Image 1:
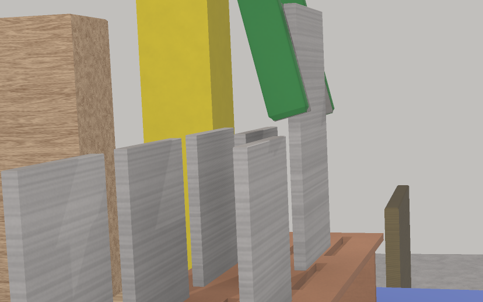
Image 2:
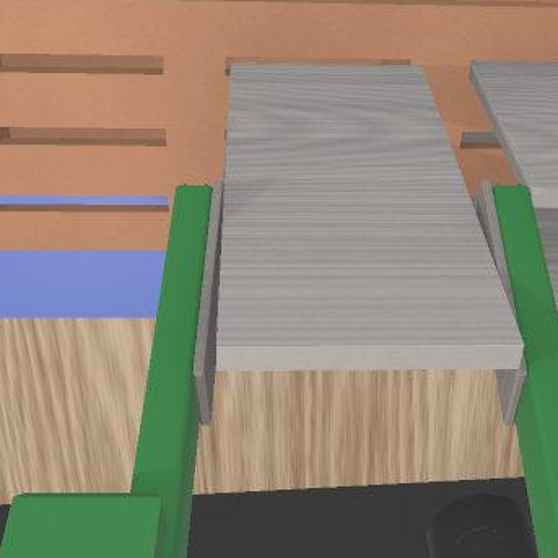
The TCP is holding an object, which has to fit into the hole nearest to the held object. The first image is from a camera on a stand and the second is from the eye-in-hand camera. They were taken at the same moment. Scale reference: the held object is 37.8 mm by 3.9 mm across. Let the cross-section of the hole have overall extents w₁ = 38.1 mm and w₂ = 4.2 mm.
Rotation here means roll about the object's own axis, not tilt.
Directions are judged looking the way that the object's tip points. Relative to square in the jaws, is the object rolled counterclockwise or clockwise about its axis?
Clockwise

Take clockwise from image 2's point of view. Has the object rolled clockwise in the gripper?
Yes

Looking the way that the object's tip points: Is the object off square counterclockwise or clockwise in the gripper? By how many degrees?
Clockwise, 2°
